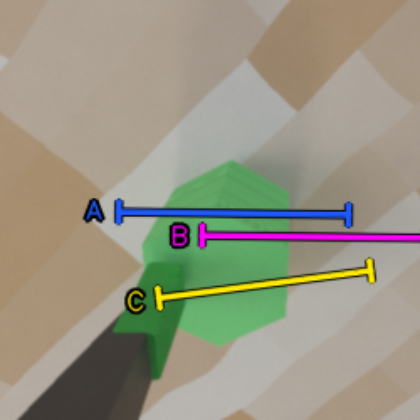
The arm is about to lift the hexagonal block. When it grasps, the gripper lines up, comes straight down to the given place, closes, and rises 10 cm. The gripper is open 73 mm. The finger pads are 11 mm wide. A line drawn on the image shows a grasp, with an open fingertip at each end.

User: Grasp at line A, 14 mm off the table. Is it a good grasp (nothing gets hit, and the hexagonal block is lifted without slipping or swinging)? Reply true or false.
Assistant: true
